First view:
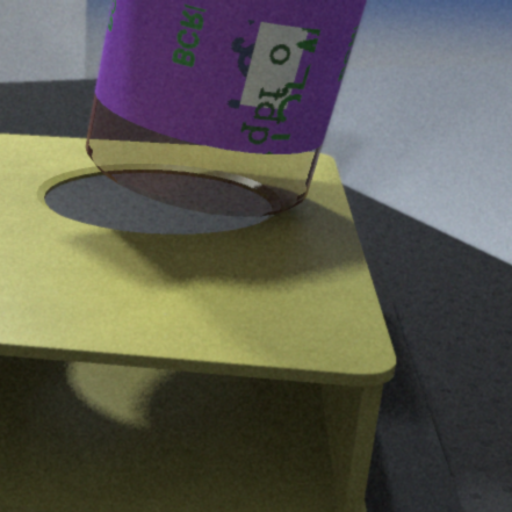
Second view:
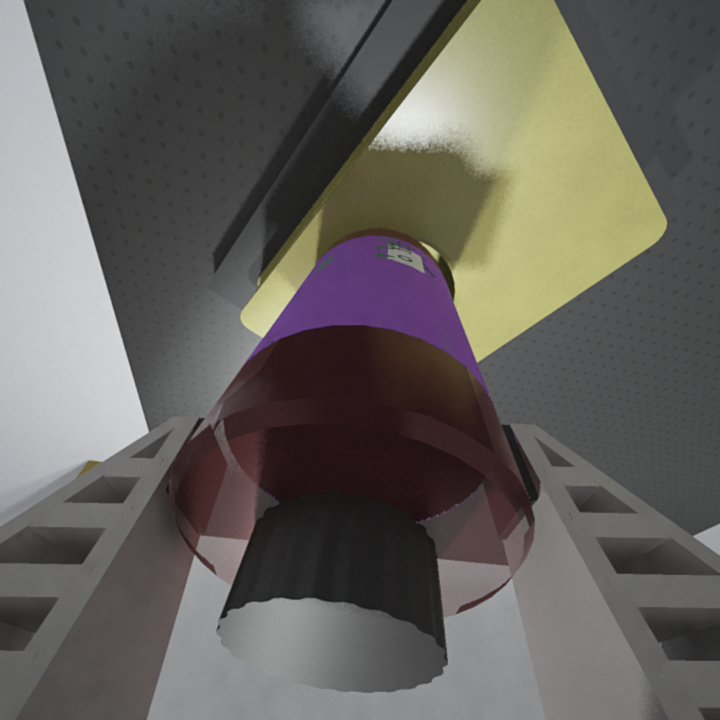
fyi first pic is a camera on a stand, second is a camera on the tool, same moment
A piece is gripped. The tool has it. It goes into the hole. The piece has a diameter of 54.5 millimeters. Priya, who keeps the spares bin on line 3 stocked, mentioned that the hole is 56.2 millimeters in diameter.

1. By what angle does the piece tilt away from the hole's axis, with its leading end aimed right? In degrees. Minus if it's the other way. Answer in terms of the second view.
4
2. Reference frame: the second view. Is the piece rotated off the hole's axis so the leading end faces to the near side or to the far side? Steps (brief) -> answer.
Leading end at (376, 297)
50 mm back along its center line: (368, 362)
If it were straight, that would be at (382, 383)
The difference has a component of 20.4 px to the near side
At about 2.54 px/mm, that's 20.4 / 2.54 = 8.0 mm
Its rear end leans asin(8.0 / 50) = 9° that way, so its leading end points to the far side
So: far side
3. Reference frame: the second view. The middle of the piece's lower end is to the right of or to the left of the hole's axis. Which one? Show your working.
Leading end at (376, 297), hole at (390, 302)
Gap along the axis ≈ 6.0 mm
Pushed straight in, it lands at (376, 290)
Its miss has a component of 12.8 px left
Scale that way ≈ 2.34 px/mm
Offset = 12.8 / 2.34 = 5.5 mm
So: left
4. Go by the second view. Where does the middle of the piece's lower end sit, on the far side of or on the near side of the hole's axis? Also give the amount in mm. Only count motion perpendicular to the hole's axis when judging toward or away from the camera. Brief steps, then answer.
The second view: leading end at (376, 297), hole at (390, 302)
The first view: leading end at (194, 173), hole at (158, 194)
Let g be the gap along the axis, d the offset away from the second view's camera, and s the offset to the right in the second view
s ≈ -5.5 mm
In the second view it looks -2.7 mm out along the axis: 0.52 g + 0.86 d + 0.03 s = -2.7
In the first view it looks 5.5 mm out along the axis: 0.96 g + 0.2 d - 0.2 s = 5.5
Solving: g = 5.9 mm, d = -6.5 mm
So: near side, 6.5 mm
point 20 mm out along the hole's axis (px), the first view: (162, 113)
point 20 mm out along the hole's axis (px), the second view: (393, 329)
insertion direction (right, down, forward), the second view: [0.01, -0.65, 0.76]
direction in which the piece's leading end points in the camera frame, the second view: [0.09, -0.53, 0.85]
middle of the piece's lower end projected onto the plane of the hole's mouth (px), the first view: (192, 197)
